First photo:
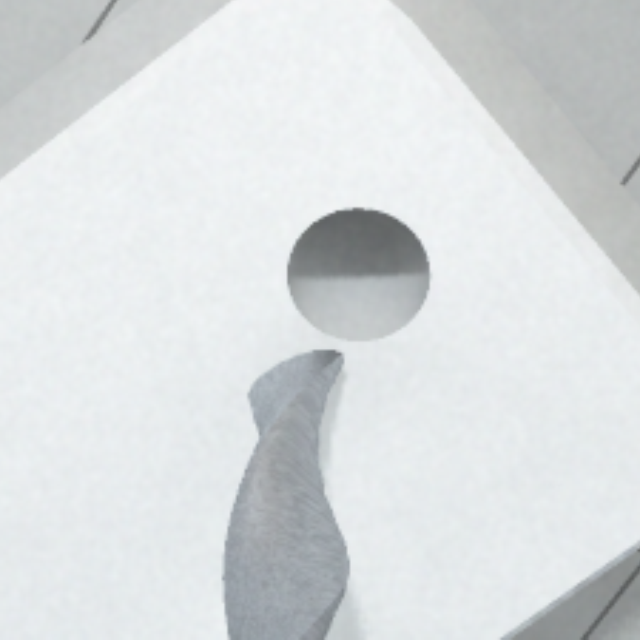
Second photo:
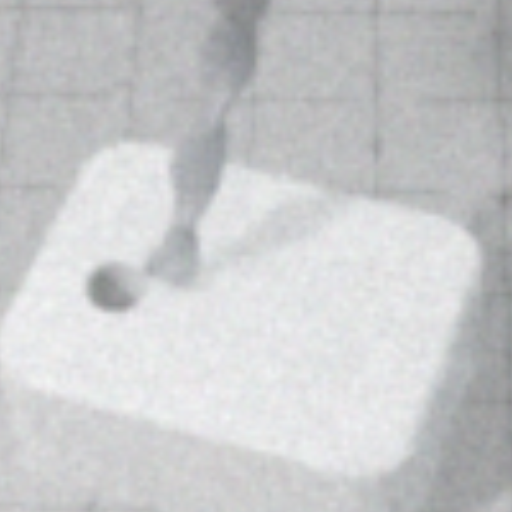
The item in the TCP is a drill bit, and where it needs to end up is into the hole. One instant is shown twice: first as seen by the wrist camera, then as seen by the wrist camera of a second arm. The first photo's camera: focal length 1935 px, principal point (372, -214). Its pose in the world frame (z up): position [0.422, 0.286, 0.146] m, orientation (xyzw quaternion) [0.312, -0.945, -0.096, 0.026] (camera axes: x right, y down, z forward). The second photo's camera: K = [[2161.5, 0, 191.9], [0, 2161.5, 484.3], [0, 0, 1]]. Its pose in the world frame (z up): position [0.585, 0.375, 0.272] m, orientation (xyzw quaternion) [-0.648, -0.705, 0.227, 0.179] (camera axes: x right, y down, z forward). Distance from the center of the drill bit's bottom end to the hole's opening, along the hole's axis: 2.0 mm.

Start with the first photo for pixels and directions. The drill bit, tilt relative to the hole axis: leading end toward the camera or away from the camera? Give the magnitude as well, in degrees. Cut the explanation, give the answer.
16.5 deg toward

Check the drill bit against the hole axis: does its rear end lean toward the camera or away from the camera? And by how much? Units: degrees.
16.5 deg away

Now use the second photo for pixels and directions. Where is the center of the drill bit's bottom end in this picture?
(168, 278)

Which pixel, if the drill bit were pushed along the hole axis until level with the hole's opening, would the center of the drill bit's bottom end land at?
(169, 286)

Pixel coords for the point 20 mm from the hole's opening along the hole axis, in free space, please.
(106, 195)

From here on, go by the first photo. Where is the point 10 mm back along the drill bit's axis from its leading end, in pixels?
(290, 496)

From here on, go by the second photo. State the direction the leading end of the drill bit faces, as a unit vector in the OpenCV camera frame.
[-0.20, 0.66, 0.72]

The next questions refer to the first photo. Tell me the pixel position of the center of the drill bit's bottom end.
(295, 378)

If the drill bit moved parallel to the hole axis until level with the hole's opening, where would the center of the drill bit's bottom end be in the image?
(297, 363)

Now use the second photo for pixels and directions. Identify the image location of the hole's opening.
(116, 286)

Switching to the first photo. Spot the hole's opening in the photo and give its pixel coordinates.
(358, 275)

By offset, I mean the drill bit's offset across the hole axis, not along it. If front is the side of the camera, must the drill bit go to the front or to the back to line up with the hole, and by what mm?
To the front, 6.7 mm.

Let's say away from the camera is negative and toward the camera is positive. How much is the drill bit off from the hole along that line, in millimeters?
-6.7 mm

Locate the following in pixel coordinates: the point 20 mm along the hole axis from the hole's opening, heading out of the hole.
(352, 430)

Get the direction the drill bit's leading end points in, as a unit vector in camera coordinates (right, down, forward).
[0.00, -0.47, 0.88]

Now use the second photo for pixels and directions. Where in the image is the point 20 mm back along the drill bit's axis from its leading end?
(195, 172)
